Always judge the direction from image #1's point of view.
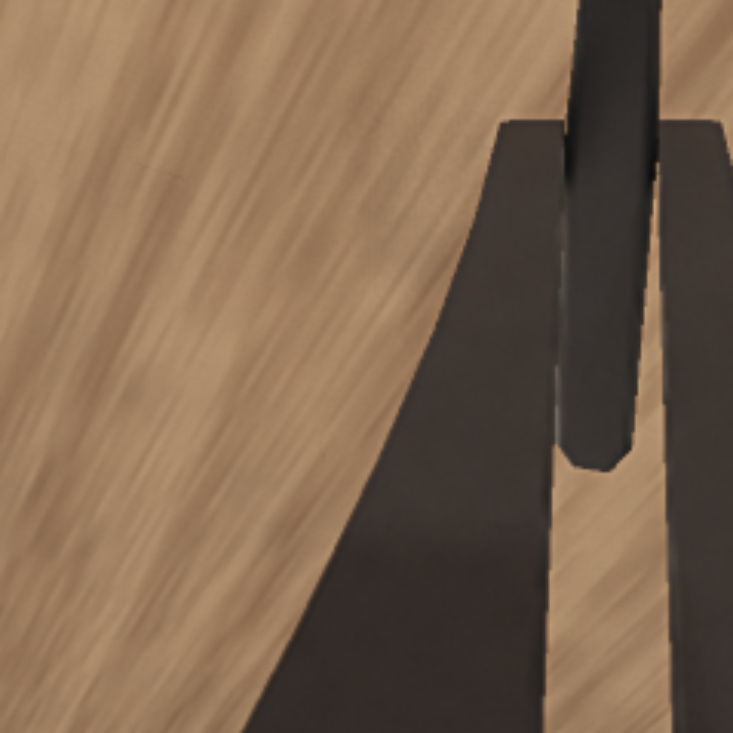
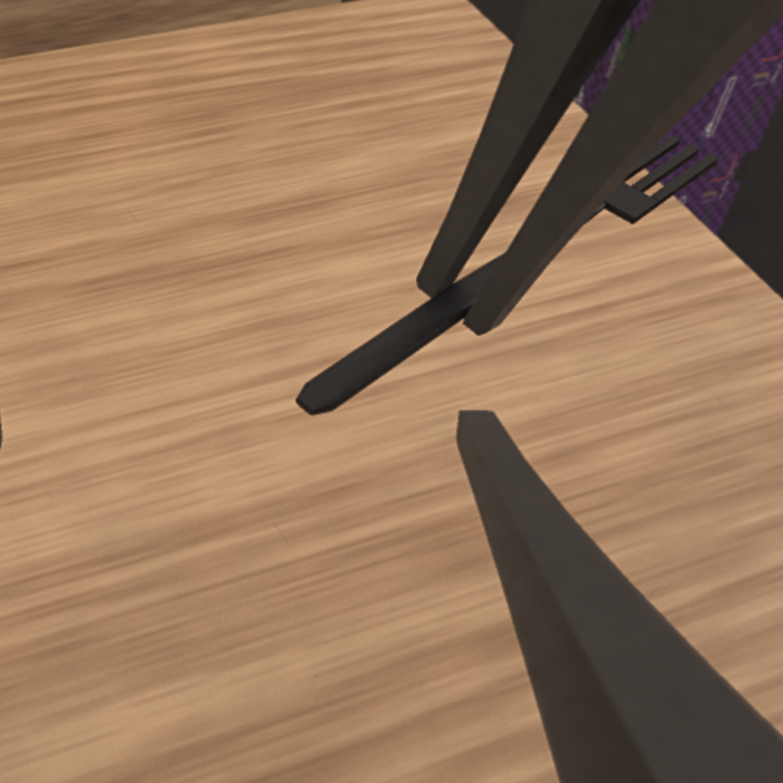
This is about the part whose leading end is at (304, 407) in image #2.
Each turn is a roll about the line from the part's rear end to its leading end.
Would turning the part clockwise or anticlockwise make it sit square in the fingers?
anticlockwise
